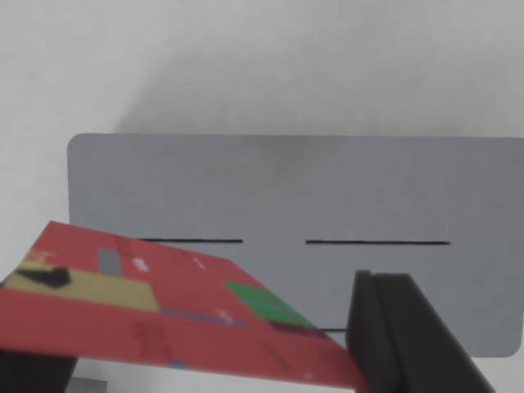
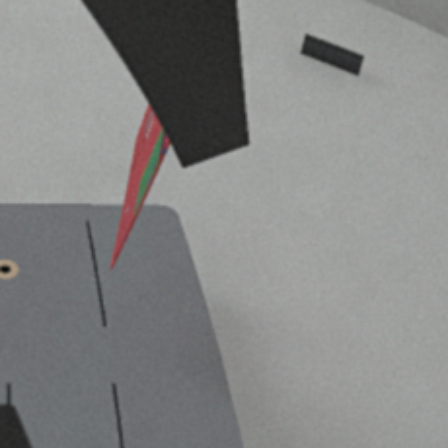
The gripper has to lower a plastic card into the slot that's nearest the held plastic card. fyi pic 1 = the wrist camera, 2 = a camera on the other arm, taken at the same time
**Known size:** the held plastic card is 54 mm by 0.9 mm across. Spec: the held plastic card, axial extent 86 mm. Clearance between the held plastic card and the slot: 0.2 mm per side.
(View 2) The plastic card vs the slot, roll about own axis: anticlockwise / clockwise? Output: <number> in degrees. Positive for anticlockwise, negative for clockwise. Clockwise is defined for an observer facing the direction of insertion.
-16

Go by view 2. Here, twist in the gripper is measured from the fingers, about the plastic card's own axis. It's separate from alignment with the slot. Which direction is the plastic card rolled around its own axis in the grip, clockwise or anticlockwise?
Clockwise

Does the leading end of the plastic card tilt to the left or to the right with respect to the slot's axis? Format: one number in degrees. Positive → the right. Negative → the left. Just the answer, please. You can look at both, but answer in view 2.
-6

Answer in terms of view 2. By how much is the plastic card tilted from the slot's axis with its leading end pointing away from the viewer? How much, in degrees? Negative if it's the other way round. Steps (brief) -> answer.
If it were straight, the plastic card would be seen about 52° from end-on
It's seen about 33° from end-on
Its rear end leans 52 - 33 = 19° toward the viewer, so its leading end points away from the viewer
=> 19
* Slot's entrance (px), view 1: (170, 240)
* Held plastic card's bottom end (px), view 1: (145, 242)
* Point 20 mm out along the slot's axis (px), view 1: (158, 253)
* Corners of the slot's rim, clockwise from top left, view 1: (101, 238), (239, 239), (239, 243), (101, 241)
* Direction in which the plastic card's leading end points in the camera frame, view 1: [-0.35, -0.08, 0.93]
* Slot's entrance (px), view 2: (96, 269)
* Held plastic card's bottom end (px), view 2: (125, 200)
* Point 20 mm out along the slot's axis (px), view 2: (103, 229)
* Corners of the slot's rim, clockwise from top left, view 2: (86, 222), (89, 222), (106, 322), (103, 322)
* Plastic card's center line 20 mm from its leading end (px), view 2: (138, 168)
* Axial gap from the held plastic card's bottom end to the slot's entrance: 33.0 mm
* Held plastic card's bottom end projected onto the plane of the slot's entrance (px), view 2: (112, 267)
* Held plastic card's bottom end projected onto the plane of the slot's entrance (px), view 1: (168, 224)

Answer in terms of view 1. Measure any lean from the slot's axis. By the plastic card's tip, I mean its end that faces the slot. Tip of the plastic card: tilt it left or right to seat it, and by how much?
Right by 20°

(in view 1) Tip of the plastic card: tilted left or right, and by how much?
Left by 20°
